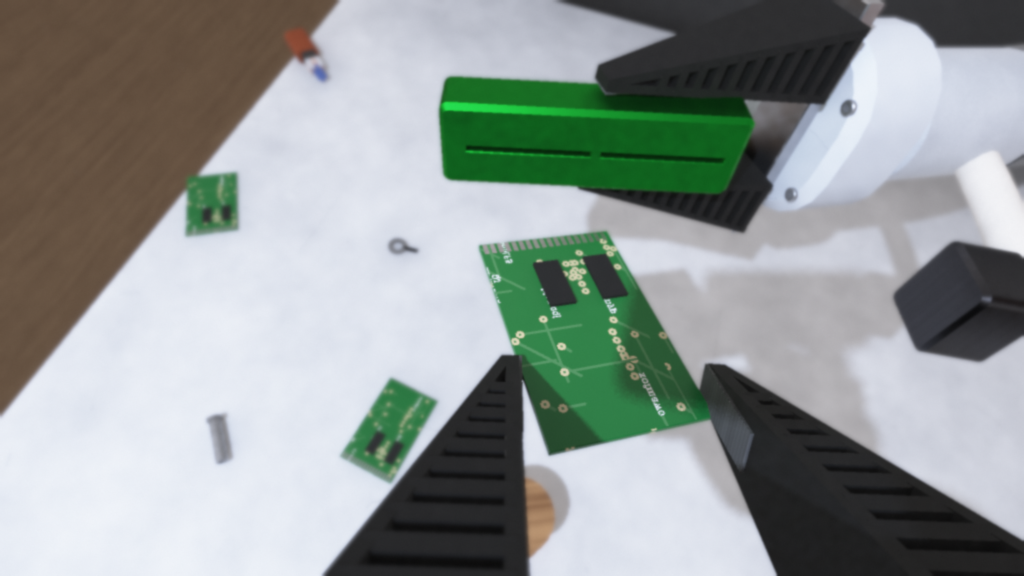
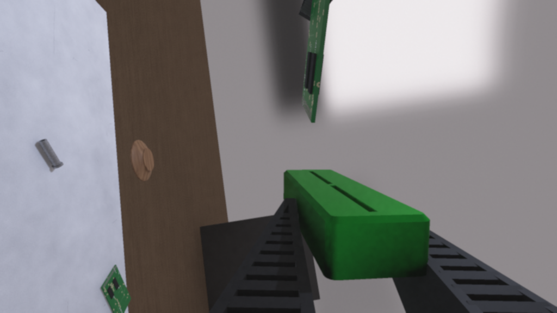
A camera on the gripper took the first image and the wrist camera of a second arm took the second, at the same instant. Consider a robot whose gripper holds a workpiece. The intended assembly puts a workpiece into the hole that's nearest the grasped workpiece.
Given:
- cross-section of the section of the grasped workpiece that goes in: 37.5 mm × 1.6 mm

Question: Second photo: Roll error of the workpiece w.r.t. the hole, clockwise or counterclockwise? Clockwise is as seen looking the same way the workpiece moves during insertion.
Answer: clockwise
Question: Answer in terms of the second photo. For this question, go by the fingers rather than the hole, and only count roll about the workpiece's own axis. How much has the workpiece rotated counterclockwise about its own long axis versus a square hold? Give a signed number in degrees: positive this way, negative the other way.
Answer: -4
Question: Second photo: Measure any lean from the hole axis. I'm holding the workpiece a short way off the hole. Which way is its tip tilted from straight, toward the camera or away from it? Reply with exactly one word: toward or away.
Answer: away
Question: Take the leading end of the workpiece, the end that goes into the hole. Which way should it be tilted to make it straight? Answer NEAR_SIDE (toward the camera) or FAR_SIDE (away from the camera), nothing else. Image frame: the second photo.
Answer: NEAR_SIDE
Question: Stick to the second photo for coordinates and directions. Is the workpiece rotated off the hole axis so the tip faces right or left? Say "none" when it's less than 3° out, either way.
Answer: left
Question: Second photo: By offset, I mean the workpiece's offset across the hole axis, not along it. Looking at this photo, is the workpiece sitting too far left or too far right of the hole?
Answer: It's sitting too far left.
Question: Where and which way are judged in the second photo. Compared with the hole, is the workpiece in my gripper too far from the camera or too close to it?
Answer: It's too close to the camera.
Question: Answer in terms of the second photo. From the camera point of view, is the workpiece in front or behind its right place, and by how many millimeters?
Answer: In front, 6.3 mm
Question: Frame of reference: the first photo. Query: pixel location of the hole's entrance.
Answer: (528, 151)
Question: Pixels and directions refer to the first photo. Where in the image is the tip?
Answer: (544, 239)
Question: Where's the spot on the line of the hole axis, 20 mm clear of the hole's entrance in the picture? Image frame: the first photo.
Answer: (528, 195)
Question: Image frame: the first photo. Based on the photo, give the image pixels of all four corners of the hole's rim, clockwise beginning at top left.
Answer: (465, 145), (591, 152), (590, 157), (466, 151)
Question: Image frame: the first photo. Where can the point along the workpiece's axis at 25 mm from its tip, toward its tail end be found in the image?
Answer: (575, 306)
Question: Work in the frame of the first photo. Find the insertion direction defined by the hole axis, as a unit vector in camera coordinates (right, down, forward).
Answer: [0.02, -0.77, 0.64]
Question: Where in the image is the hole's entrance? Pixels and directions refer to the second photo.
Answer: (319, 176)
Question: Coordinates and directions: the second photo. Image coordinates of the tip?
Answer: (307, 111)
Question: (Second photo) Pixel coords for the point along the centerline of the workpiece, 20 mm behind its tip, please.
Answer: (312, 64)
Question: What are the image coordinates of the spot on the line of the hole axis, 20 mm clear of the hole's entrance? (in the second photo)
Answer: (319, 134)
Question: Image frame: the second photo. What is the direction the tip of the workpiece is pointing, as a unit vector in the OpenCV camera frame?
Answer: [-0.07, 0.93, 0.37]
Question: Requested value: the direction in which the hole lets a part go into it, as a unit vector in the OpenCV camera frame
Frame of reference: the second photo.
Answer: [-0.01, 1.00, 0.09]
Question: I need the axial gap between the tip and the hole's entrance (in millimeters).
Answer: 29.8 mm
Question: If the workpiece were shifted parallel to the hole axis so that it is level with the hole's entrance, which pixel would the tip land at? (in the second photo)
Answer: (306, 178)
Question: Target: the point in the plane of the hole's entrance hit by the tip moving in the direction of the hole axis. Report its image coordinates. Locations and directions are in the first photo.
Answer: (542, 171)
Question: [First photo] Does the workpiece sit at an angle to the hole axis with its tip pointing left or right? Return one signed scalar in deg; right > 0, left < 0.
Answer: -17
